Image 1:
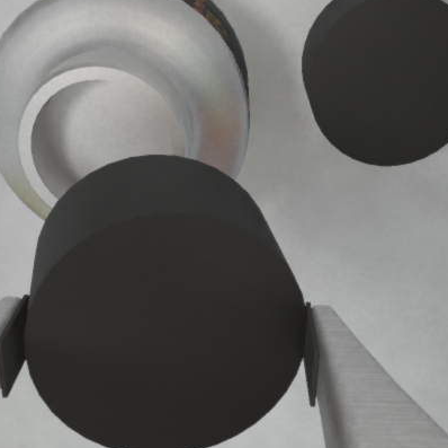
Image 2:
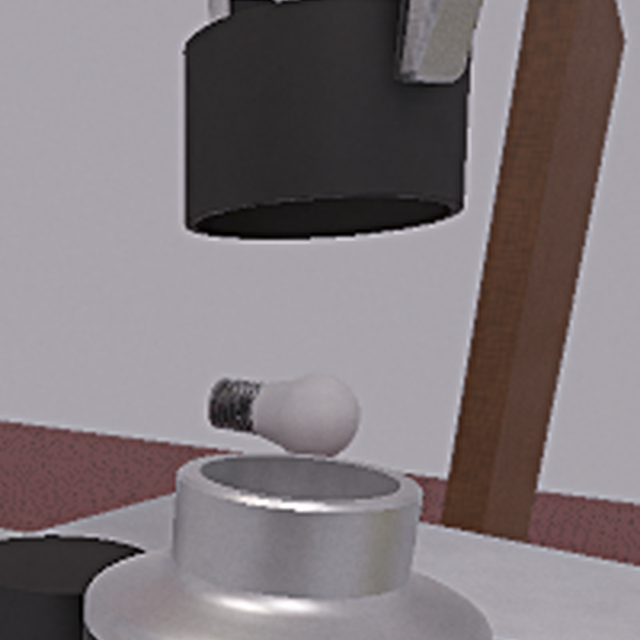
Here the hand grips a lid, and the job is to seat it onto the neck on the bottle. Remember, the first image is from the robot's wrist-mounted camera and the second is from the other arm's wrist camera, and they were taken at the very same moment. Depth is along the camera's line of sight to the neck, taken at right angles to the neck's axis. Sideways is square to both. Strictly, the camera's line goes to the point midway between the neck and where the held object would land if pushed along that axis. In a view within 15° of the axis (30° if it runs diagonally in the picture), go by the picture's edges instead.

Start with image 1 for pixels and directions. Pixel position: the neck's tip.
[101, 151]
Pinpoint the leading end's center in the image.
[156, 269]
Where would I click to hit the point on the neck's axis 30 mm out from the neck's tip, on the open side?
[79, 195]
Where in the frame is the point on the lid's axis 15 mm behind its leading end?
[162, 304]
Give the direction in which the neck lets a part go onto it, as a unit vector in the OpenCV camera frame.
[0.02, -0.47, 0.88]
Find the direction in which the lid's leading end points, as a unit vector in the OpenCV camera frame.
[-0.15, -0.48, 0.87]
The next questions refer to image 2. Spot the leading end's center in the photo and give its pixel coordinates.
[320, 220]
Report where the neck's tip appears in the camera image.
[298, 476]
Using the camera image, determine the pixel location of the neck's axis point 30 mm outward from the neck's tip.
[319, 297]
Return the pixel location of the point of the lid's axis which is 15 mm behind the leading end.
[322, 129]
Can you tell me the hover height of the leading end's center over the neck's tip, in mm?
41.9
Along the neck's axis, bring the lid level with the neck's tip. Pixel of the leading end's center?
[293, 453]
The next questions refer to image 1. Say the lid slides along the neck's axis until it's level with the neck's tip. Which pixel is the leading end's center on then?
[172, 195]
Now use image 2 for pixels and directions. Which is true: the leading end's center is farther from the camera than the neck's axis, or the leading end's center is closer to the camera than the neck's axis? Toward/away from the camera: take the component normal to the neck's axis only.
Farther
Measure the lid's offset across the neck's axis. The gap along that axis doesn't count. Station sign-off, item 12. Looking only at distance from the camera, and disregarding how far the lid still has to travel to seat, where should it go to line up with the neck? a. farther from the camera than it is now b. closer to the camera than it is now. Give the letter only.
b
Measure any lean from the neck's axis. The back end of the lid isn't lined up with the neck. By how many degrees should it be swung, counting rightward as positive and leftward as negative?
+5°
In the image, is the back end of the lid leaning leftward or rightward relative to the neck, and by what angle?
Leftward, 5°
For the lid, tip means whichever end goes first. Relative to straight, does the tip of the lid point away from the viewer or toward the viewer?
toward
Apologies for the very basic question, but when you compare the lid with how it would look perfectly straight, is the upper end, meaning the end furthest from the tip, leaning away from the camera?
Yes
